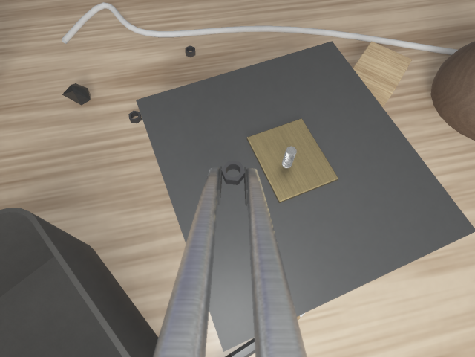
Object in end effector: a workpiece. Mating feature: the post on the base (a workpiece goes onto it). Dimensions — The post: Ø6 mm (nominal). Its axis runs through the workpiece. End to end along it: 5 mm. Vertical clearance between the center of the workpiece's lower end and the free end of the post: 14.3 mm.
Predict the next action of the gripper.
Move the workpiece 26 mm right and 29 mm away from the camera. Then guide it straight on.
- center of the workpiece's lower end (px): [233, 175]
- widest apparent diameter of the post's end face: 11 px
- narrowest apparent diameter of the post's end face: 9 px
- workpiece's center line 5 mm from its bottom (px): [233, 170]
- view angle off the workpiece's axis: 26°
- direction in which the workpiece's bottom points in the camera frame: [-0.02, 0.43, 0.90]
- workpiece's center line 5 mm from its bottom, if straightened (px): [233, 170]
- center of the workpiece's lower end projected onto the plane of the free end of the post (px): [233, 187]
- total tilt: 0°
